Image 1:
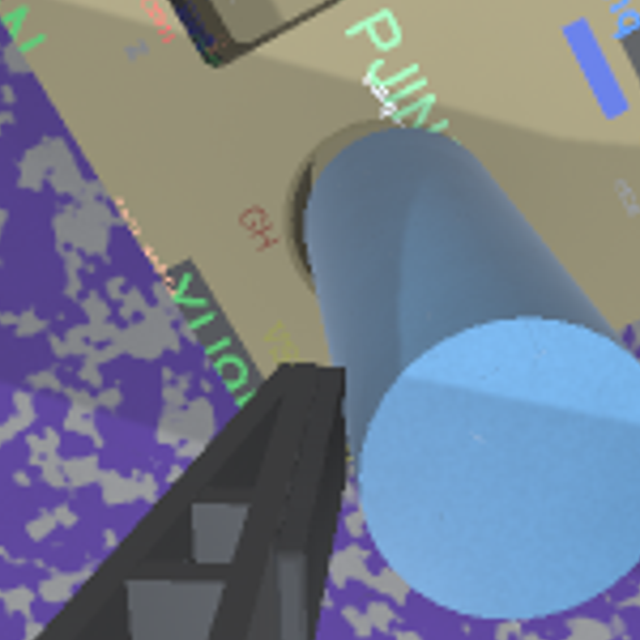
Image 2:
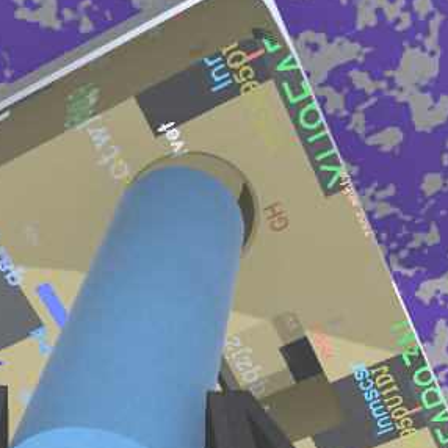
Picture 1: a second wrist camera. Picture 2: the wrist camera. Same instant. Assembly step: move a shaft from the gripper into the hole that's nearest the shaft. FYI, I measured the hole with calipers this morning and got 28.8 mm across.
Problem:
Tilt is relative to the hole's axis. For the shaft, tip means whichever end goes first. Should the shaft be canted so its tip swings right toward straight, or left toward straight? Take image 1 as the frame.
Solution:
Right
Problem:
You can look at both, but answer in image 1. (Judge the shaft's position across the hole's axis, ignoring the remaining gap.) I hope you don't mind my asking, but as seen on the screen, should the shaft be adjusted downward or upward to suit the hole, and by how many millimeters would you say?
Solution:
Downward, 0.6 mm
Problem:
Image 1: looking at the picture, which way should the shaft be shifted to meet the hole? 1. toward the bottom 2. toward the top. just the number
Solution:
1
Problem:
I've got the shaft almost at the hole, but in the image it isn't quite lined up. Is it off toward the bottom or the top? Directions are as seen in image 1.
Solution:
top
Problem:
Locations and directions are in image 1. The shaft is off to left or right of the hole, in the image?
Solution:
Right
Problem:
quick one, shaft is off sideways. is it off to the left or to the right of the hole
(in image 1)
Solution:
to the right
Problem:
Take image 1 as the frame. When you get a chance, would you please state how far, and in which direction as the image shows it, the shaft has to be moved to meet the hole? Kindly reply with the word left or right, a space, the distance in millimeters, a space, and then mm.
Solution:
left 2.3 mm
